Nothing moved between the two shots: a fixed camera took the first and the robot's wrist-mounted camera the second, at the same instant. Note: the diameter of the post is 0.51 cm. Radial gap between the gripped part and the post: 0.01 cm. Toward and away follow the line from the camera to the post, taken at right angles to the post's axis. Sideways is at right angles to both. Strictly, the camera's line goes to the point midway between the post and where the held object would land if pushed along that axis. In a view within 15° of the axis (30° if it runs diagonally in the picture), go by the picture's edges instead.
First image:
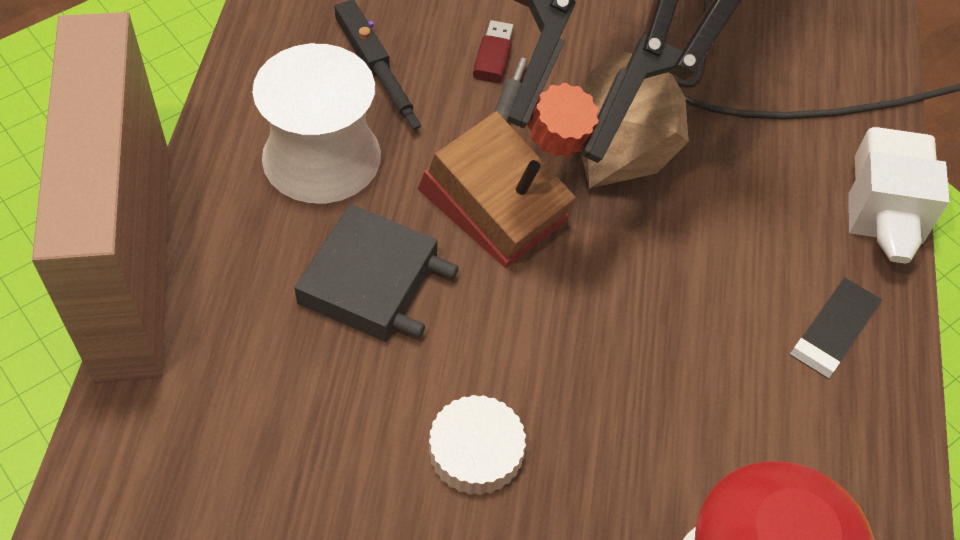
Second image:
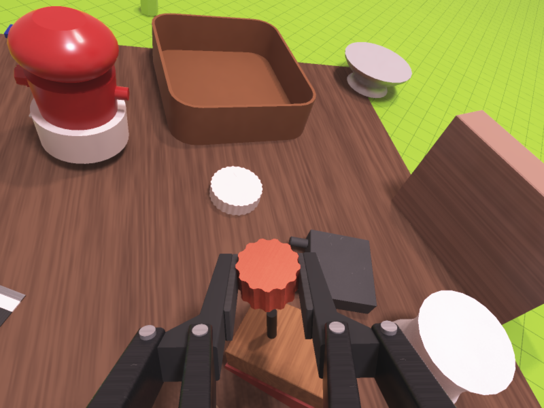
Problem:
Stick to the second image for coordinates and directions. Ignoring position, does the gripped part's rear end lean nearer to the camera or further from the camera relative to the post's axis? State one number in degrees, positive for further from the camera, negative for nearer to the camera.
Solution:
0

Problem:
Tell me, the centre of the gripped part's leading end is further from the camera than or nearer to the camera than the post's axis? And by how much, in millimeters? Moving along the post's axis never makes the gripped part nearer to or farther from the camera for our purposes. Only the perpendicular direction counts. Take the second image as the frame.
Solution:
nearer, 3 mm
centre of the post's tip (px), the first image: x=534, y=165
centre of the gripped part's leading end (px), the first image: x=557, y=129
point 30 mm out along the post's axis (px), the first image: x=553, y=130
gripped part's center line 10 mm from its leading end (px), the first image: x=564, y=116
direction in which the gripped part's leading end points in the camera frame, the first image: [-0.20, 0.38, 0.90]
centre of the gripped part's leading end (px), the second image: x=268, y=284
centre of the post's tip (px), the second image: x=271, y=312
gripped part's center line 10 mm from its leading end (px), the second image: x=268, y=270
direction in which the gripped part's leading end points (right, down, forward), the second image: [0.00, 0.70, 0.71]
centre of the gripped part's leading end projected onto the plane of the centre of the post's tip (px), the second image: x=268, y=317
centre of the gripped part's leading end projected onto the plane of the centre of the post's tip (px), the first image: x=539, y=162

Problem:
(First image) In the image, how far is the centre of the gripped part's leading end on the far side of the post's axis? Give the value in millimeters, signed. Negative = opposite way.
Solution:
3

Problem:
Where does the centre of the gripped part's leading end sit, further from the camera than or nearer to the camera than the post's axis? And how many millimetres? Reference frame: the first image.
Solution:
further, 3 mm
